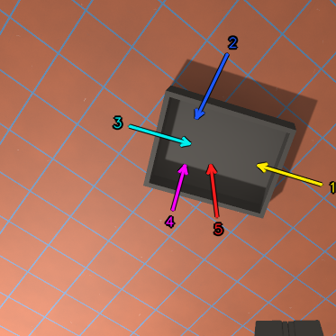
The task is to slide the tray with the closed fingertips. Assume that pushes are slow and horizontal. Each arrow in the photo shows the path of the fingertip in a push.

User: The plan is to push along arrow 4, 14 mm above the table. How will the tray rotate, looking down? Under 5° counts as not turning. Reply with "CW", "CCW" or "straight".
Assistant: CW
